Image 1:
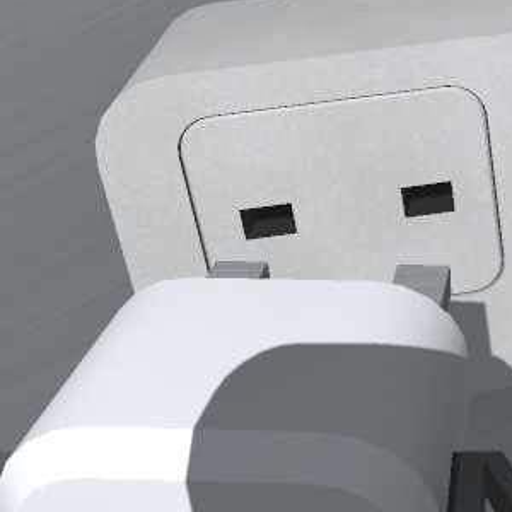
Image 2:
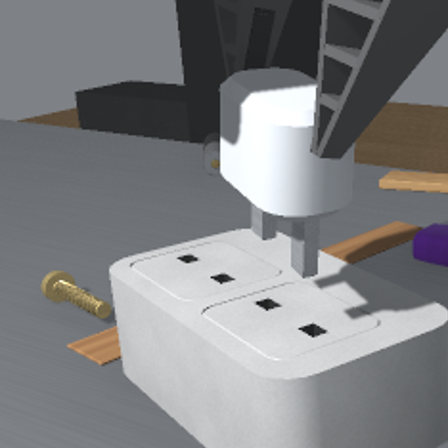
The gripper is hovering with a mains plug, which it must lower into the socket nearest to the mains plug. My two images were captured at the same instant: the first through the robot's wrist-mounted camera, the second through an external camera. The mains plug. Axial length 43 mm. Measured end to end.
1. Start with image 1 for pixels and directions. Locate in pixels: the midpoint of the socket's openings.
(348, 210)
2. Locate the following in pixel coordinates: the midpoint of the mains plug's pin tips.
(334, 275)
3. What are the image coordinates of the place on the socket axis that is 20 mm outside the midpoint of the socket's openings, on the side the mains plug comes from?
(339, 288)
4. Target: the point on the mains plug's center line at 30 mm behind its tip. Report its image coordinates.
(260, 451)
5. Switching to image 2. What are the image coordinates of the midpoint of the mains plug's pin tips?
(283, 253)
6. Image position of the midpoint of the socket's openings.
(289, 316)
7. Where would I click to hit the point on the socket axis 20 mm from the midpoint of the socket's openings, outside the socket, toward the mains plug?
(284, 244)
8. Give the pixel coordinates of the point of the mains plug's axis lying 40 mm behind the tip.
(286, 101)
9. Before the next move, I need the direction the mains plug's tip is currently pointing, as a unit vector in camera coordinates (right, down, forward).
[-0.08, 0.90, 0.43]
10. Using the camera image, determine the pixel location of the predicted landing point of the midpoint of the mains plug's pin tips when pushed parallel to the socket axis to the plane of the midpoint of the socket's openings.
(288, 318)
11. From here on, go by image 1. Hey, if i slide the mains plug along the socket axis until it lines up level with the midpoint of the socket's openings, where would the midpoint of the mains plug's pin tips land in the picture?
(343, 206)
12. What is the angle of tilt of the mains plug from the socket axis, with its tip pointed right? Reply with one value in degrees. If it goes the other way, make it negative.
9.1
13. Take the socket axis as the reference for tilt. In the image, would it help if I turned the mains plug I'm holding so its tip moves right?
No
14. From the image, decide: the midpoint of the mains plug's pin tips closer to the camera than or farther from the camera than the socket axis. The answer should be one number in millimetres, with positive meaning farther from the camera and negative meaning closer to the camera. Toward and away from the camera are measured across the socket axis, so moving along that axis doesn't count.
-0.6
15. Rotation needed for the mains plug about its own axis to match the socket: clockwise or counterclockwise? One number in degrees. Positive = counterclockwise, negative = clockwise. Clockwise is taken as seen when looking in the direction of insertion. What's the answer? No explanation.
5.0
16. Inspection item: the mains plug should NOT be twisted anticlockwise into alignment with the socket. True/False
False
